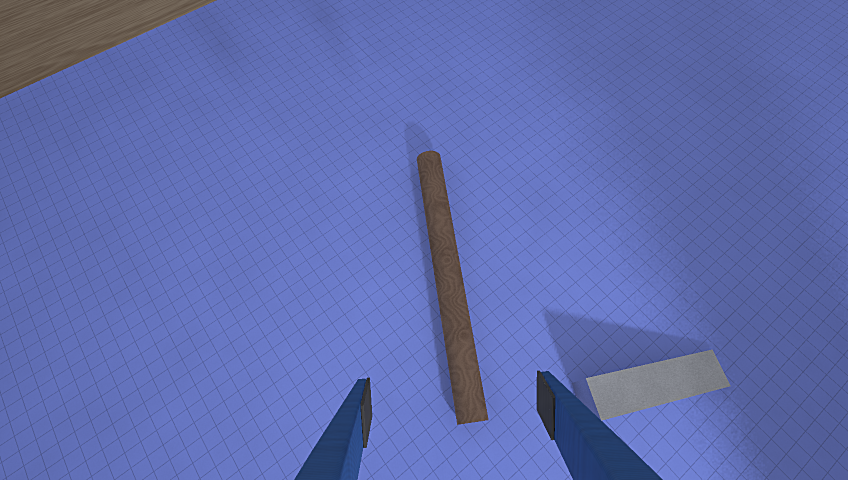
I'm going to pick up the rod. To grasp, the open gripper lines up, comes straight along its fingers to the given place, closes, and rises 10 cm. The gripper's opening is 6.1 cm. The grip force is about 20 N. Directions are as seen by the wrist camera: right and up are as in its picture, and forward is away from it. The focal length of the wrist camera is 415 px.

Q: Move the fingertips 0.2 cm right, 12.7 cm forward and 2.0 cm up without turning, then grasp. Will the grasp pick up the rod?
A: Yes.

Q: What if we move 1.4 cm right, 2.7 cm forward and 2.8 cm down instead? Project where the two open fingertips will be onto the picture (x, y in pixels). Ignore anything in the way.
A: [412, 436] and [552, 431]

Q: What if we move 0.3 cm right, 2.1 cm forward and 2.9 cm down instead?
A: [385, 446] and [530, 440]

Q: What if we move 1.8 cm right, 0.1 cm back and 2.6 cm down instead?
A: [421, 468] and [587, 461]

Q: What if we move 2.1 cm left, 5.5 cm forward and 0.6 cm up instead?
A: [344, 342] and [465, 337]

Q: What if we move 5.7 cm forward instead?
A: [385, 354] and [505, 349]

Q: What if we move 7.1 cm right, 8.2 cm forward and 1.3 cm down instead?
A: [514, 365] and [621, 360]

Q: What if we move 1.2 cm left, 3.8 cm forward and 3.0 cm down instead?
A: [356, 430] and [488, 425]

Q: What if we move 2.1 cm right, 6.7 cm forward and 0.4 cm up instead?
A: [427, 341] and [541, 336]
